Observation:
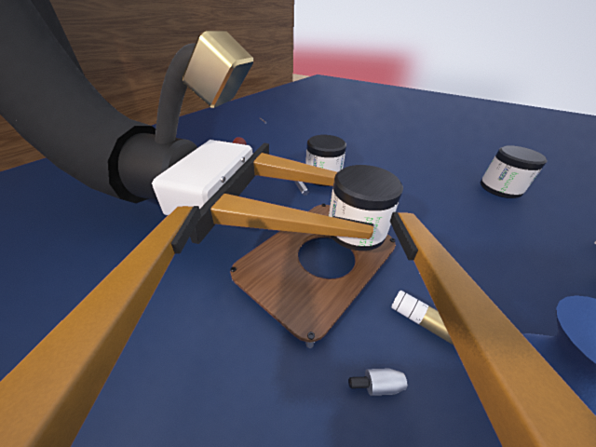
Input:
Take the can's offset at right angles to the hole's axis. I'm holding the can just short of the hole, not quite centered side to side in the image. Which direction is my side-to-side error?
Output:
Rightward.
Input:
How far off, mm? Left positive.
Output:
-19.0 mm
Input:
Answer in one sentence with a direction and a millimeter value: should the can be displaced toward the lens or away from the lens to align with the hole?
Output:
It should be displaced 14.1 mm toward the lens.
